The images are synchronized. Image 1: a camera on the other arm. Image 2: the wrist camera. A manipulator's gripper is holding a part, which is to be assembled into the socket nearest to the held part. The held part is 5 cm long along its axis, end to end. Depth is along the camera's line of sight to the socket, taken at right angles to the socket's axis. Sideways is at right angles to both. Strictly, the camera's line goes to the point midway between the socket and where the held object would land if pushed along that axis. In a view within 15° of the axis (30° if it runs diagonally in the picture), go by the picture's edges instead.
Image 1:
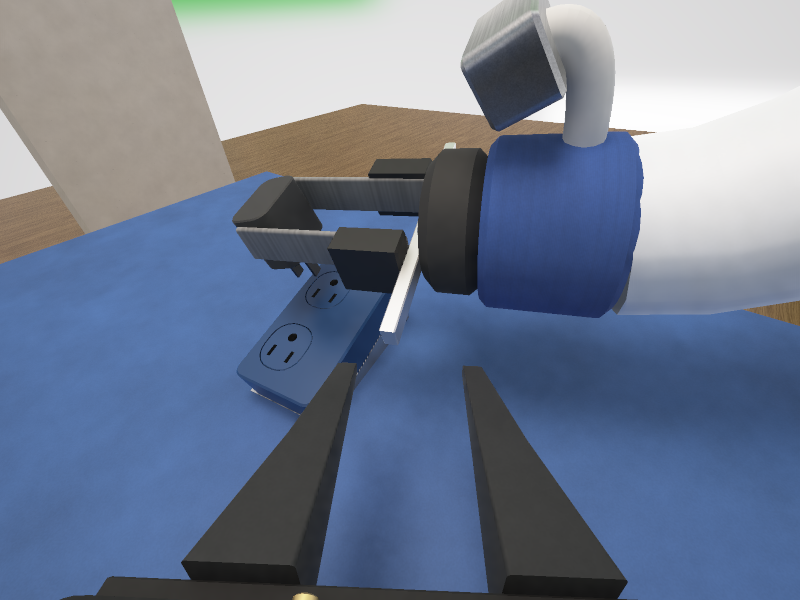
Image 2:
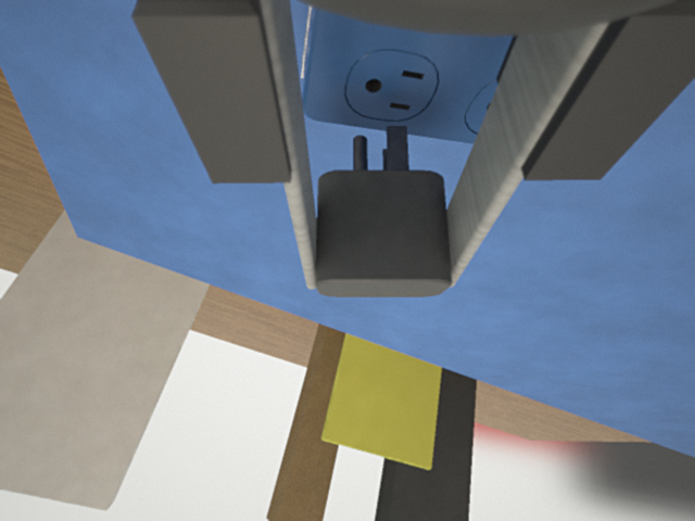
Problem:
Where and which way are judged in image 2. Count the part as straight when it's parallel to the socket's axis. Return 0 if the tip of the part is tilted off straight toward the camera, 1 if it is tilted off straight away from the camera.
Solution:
0

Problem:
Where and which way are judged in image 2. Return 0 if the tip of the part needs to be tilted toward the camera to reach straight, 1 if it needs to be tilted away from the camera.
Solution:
1

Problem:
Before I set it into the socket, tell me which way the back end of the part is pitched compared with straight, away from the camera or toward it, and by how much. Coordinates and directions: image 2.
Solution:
Away from the camera by 10°

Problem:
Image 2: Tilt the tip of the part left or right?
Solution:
Left

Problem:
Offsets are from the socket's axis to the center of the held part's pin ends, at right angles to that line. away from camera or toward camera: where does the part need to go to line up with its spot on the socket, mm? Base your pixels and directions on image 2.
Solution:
toward camera, 6 mm

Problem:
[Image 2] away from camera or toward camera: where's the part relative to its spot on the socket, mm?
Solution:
away from camera, 6 mm

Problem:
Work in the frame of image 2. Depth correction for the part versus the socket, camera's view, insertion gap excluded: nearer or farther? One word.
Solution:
nearer

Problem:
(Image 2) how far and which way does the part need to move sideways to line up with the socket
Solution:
5 mm right

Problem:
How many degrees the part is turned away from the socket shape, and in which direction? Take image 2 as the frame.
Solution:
12° counterclockwise

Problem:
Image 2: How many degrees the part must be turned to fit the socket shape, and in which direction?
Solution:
12° clockwise
